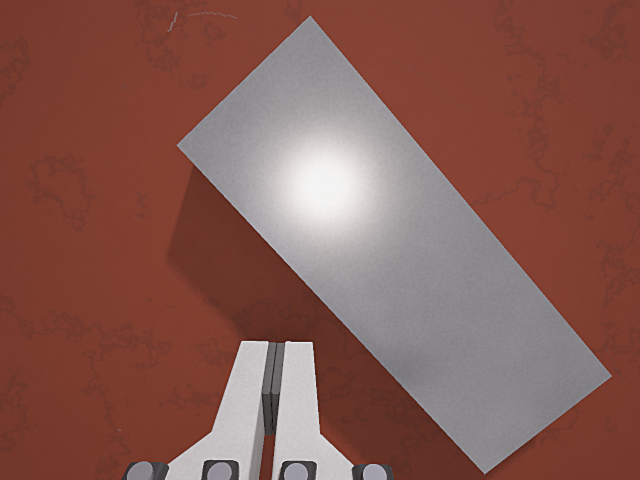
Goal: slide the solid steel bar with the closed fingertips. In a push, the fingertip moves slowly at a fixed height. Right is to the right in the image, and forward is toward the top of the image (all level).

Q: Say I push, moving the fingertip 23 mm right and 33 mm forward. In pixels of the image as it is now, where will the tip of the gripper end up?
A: (358, 250)

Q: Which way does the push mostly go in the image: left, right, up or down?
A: up

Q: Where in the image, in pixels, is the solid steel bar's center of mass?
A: (398, 259)

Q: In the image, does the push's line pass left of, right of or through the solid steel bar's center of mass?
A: Left of it

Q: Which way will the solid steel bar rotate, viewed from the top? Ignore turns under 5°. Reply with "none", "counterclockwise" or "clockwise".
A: clockwise

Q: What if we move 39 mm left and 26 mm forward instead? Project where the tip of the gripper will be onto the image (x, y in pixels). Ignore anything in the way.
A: (135, 277)

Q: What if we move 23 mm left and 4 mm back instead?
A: (198, 376)
